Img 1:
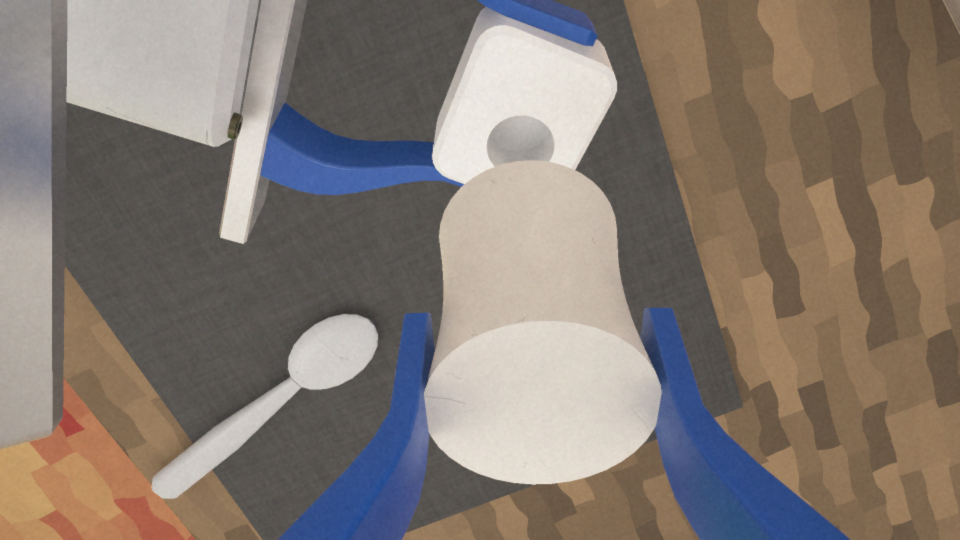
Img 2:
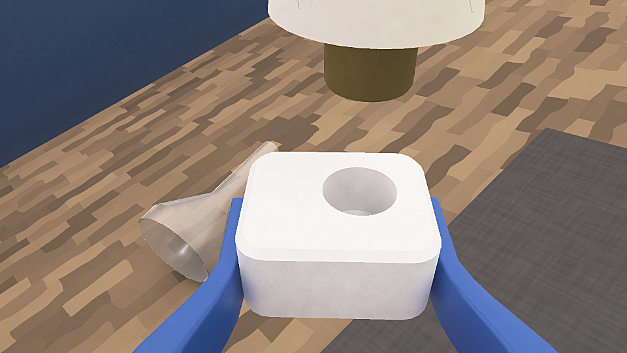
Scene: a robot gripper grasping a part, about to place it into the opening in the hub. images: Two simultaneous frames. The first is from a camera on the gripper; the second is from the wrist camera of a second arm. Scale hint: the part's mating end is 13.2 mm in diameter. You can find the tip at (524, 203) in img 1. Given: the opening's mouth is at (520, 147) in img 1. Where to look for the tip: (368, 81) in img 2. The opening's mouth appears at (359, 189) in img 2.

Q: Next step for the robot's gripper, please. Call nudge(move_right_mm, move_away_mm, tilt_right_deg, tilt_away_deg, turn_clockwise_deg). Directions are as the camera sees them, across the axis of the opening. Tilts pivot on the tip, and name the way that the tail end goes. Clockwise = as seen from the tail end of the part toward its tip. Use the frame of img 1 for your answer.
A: nudge(0.0, 0.0, 0, 0, 0)
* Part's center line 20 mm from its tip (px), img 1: (530, 273)
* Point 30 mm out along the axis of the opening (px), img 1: (526, 231)
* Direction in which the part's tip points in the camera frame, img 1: [0.01, -0.60, 0.80]
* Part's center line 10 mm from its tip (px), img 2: (373, 14)
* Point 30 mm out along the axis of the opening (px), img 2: (372, 22)
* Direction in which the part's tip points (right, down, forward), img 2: [0.00, 0.78, 0.62]
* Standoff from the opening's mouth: 21.2 mm
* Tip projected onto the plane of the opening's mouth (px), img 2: (359, 189)
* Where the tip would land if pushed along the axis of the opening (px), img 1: (520, 147)
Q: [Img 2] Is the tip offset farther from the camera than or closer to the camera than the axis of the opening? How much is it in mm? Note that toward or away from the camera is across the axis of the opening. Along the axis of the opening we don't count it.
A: 0.0 mm
